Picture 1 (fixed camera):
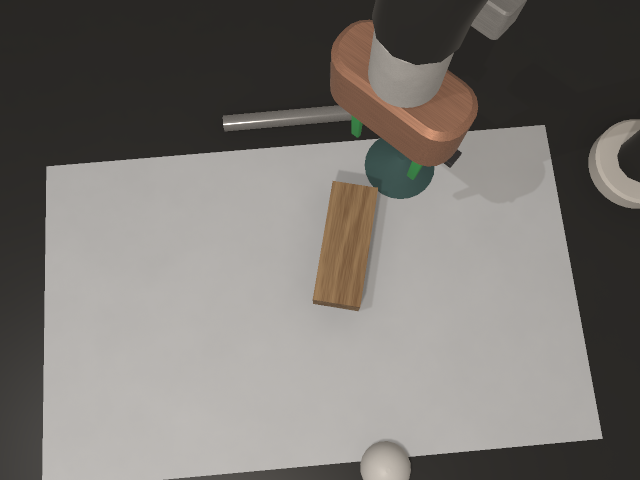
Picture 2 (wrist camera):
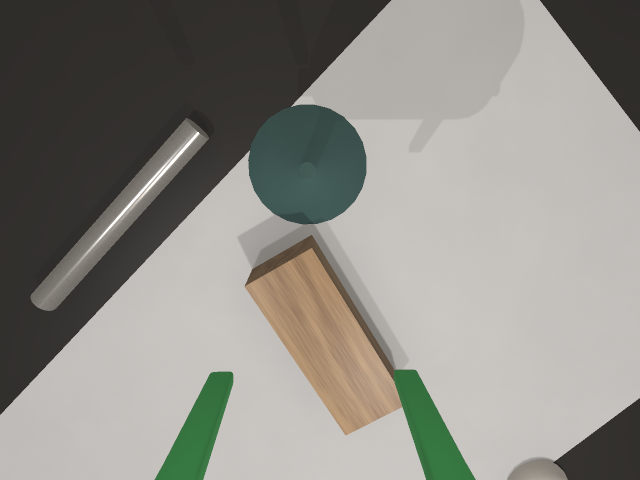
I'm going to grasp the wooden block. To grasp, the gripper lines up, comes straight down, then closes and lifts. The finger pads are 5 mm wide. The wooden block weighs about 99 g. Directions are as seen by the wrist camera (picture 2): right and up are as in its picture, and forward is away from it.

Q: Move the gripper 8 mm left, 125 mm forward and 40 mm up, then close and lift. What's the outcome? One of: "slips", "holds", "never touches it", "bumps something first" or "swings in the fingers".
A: slips
